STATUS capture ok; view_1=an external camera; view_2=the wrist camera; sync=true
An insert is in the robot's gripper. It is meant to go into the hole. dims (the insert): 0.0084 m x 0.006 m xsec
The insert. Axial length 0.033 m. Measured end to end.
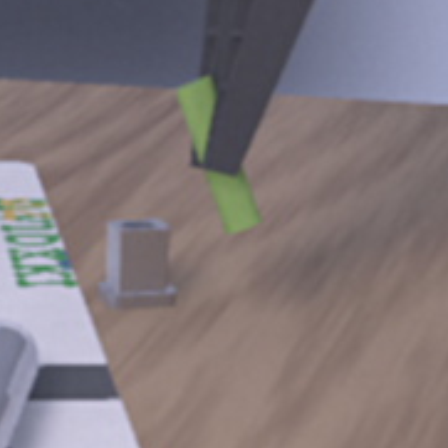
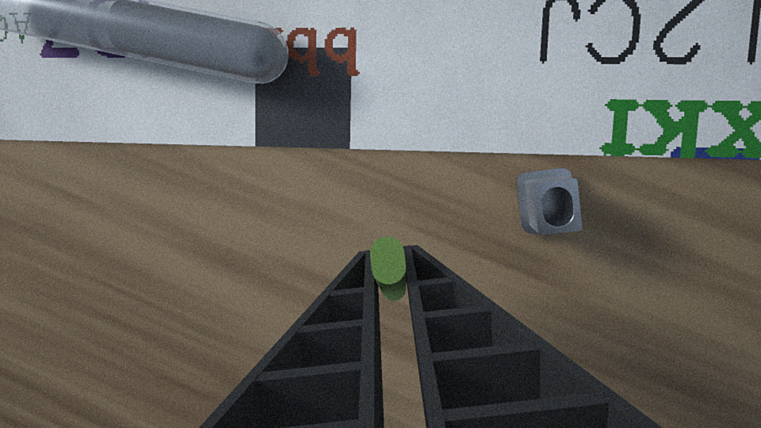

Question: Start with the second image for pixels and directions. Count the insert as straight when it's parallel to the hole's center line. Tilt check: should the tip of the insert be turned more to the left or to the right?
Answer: right
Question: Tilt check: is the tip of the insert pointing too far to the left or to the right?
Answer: left
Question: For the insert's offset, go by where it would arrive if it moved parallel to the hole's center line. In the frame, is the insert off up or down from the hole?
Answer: down
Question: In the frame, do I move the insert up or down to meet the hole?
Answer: up
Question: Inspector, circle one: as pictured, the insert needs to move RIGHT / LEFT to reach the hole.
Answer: Right
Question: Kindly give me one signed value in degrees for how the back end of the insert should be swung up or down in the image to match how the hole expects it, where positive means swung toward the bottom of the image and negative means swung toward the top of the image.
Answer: +21°
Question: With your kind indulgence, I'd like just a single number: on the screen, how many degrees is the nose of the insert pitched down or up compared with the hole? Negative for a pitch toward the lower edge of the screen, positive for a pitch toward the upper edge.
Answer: -21°
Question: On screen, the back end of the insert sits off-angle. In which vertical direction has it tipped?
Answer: Up
